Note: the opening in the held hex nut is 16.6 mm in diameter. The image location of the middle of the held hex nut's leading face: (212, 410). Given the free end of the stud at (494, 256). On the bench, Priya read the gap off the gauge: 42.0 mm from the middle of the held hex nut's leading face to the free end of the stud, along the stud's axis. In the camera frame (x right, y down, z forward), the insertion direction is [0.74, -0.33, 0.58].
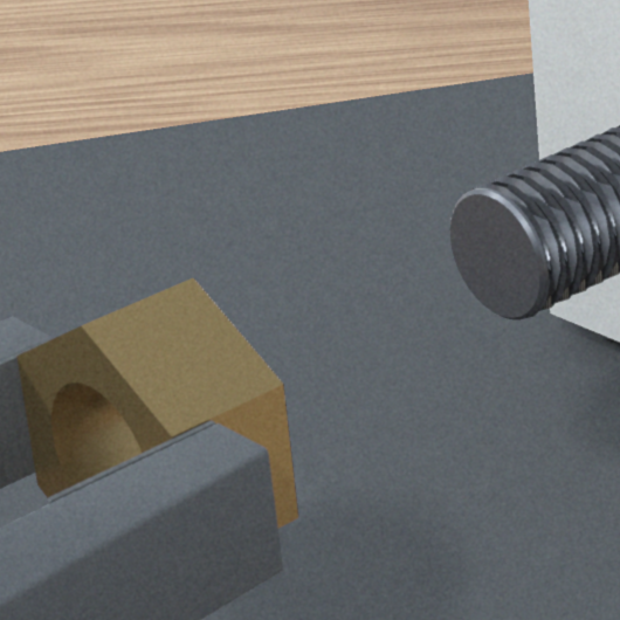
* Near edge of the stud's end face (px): (529, 239)
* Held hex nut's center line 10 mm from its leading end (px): (131, 448)
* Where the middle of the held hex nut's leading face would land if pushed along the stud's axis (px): (516, 267)
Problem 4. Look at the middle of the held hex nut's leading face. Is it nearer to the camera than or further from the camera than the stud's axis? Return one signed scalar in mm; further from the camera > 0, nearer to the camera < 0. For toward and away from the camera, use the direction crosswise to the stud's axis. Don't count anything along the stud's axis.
-2.9
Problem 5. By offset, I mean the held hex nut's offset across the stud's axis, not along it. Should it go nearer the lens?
No
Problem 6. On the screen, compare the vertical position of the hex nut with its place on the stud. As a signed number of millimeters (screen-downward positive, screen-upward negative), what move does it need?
-2.2 mm
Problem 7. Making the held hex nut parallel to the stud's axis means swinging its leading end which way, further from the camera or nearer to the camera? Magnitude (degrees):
Nearer, 1°
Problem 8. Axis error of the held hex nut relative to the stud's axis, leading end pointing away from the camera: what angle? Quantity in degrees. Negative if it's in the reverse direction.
1
